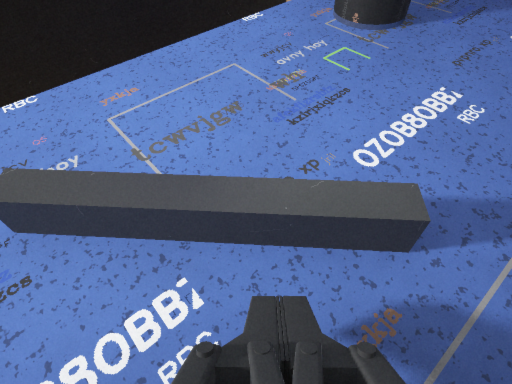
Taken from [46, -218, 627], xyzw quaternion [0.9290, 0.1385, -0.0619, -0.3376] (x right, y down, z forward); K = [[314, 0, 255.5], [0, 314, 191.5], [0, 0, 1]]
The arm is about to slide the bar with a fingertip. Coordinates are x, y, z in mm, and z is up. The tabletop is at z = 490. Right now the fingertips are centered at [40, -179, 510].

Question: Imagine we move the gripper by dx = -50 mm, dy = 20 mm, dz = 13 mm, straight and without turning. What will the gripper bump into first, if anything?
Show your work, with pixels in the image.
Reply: Path of the gripper's tip: [278, 314] to [173, 219]
Height above the table: 20 mm to 33 mm
Nothing is in the way.
Answer: Nothing
